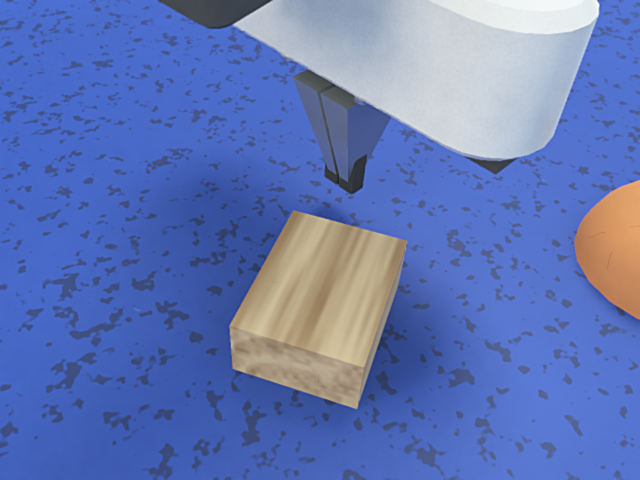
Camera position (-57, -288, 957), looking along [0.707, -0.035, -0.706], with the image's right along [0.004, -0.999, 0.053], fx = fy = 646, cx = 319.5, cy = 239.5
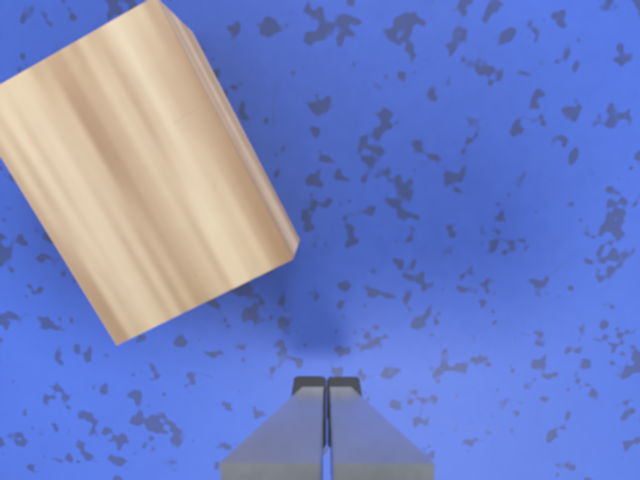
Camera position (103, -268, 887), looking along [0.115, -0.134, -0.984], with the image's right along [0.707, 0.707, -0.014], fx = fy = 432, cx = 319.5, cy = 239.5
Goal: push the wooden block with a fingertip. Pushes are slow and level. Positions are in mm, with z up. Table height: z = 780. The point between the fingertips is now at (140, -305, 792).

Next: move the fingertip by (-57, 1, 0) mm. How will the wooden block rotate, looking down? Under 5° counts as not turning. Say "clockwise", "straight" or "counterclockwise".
clockwise
